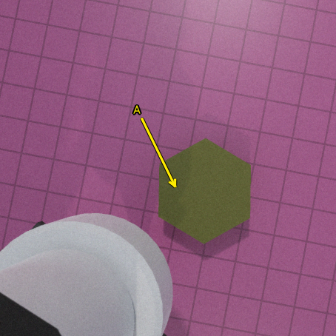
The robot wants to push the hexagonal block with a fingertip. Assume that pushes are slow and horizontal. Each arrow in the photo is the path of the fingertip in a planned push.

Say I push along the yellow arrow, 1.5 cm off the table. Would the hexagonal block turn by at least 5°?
Yes.
